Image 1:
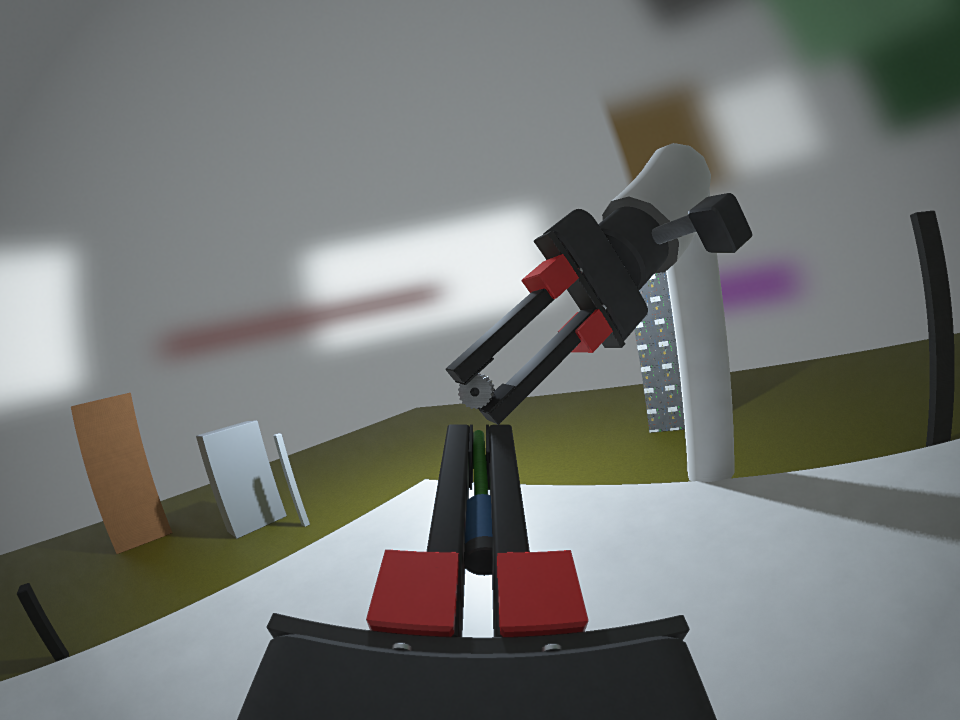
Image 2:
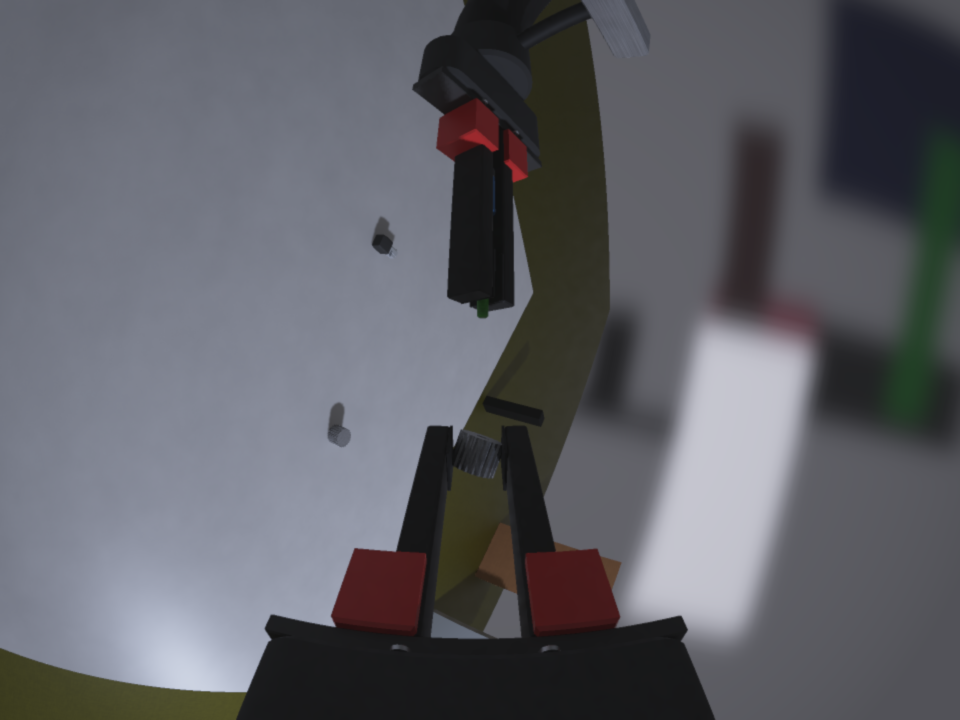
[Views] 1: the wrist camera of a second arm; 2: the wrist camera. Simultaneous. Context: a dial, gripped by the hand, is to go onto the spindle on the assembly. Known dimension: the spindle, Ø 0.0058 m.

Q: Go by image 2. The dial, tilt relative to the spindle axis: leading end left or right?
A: Right
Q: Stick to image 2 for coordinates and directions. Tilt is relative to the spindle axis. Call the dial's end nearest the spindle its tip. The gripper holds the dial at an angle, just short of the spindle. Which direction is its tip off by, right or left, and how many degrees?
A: Right, 20 degrees
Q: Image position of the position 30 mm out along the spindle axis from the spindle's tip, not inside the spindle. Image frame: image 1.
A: (477, 409)
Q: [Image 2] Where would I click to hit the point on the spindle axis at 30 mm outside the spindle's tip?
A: (482, 378)
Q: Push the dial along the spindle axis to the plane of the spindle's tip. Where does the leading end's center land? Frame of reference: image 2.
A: (482, 318)
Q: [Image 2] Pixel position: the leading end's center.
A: (483, 437)
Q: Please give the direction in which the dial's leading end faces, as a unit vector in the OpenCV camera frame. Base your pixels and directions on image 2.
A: [0.34, -0.94, 0.09]
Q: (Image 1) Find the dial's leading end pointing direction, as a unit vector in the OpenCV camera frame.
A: [-0.14, 0.02, -0.99]
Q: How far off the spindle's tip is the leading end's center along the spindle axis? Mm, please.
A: 58 mm
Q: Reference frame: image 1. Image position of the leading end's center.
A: (474, 391)
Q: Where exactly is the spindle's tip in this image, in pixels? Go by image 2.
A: (482, 317)
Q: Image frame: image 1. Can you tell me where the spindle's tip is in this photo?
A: (478, 434)
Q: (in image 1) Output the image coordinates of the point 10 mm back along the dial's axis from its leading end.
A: (477, 390)
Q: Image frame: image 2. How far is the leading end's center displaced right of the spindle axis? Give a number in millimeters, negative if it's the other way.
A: 0
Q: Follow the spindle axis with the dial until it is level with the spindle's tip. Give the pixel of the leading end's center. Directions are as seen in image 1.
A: (476, 435)
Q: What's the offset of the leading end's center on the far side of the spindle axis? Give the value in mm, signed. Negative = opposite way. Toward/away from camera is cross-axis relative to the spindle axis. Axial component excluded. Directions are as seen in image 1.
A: 1
